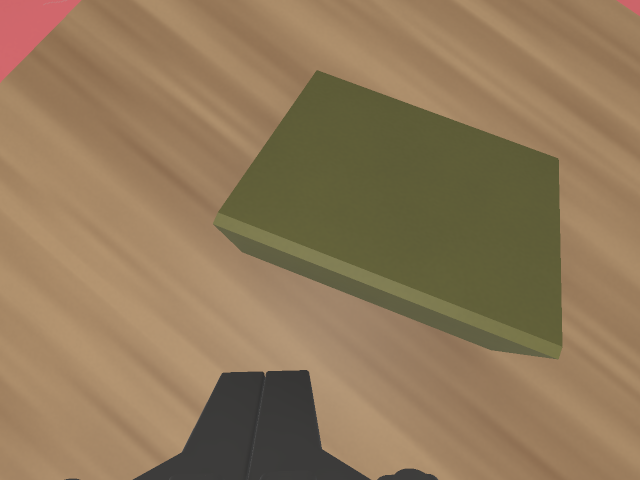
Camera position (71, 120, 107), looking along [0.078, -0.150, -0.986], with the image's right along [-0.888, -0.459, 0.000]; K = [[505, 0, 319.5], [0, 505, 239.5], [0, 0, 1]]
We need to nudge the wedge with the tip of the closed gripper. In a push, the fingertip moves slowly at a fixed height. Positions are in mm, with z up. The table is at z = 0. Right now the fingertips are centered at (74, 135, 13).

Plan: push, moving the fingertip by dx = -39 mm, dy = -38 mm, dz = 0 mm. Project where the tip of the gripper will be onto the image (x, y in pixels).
(546, 307)

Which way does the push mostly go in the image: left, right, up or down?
right

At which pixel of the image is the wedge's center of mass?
(397, 222)

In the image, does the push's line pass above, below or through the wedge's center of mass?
Below it

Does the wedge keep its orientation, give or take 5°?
No

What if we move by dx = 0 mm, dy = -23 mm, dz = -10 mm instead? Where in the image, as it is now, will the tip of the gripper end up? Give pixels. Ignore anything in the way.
(324, 287)

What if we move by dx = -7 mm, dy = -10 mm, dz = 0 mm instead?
(326, 365)

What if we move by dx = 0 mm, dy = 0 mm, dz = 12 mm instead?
(258, 406)
